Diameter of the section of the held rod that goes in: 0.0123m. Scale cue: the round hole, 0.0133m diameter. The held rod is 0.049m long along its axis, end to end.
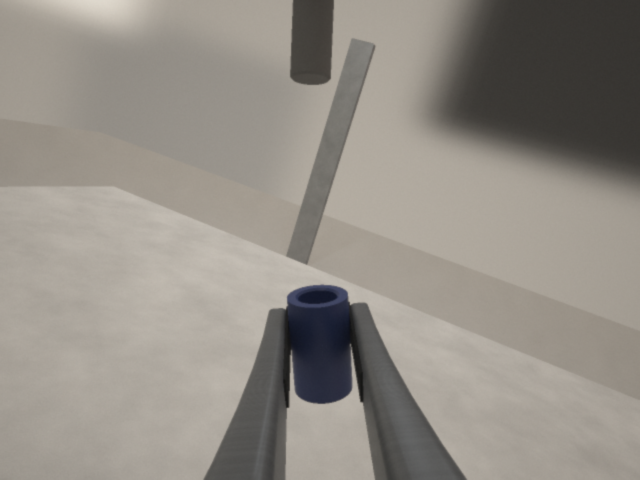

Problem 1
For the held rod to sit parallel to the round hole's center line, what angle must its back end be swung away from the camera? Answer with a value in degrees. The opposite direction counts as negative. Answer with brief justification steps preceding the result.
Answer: If it were straight, the held rod would be seen about 95° from end-on
It's seen about 107° from end-on
Its back end leans 107 - 95 = 12° away from the camera, so its leading end points toward the camera
So: -12
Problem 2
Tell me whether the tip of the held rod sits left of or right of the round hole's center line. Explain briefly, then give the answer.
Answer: Leading end at (310, 79), round hole at (317, 295)
Gap along the axis ≈ 68.6 mm
Pushed straight in, it lands at (324, 294)
Its miss has a component of 6.6 px right
Scale that way ≈ 2.97 px/mm
Offset = 6.6 / 2.97 = 2.2 mm
So: Right
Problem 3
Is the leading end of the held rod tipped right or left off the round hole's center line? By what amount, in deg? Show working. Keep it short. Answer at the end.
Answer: Leading end at (310, 79)
20 mm back along its center line: (313, 11)
If it were straight, that would be at (305, 6)
The difference has a component of 7.2 px right
At about 3.41 px/mm, that's 7.2 / 3.41 = 2.1 mm
Its back end leans asin(2.1 / 20) = 6° that way, so its leading end points left
So: Left, 6 degrees
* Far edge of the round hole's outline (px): (317, 288)
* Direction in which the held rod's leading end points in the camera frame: [-0.04, 1.00, 0.05]
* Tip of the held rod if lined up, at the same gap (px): (302, 79)
